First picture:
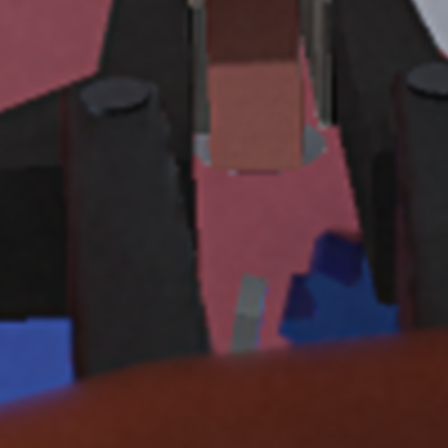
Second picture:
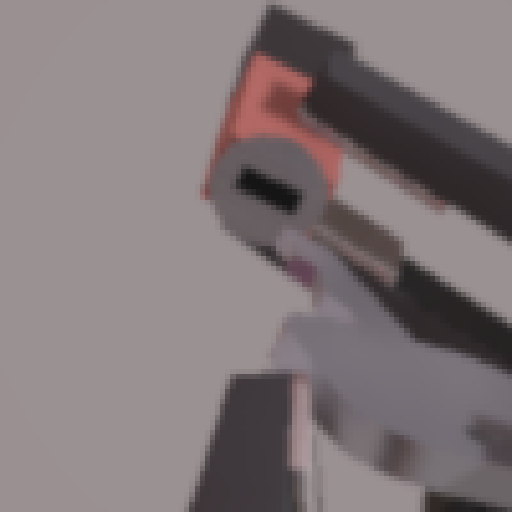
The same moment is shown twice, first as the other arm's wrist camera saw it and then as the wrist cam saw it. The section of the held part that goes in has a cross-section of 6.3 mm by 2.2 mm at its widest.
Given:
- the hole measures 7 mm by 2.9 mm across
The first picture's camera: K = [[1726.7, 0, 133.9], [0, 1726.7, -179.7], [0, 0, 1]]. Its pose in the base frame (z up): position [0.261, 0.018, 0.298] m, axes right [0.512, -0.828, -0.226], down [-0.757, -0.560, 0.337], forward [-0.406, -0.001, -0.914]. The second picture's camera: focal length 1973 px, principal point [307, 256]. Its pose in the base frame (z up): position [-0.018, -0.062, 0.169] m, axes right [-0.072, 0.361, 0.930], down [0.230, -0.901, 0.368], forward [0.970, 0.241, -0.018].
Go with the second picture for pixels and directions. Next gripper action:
Tilt the held part's back end 21° left and 5° away from the camera, pivoting on its tip. Turn it 3° clockwise, as seen from its back end. Shift the held part 2.9 mm left. Then slide it straight in.
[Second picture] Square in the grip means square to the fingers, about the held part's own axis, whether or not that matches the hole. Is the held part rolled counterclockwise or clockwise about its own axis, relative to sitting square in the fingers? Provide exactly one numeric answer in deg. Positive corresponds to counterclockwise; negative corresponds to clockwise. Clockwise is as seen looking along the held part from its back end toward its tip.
-28
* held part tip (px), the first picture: [255, 276]
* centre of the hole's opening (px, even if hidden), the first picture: [259, 143]
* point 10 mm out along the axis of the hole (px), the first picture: [262, 242]
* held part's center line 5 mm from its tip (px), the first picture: [247, 330]
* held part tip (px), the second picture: [287, 240]
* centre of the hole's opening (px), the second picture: [268, 190]
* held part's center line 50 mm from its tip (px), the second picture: [489, 469]
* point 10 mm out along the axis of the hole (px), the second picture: [261, 225]
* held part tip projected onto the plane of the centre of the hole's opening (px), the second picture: [295, 197]
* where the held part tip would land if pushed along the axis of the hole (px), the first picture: [251, 156]
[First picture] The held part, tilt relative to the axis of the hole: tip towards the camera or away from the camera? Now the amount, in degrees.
away, 19°
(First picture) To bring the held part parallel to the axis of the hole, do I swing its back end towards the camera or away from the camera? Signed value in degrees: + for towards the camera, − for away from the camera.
-19
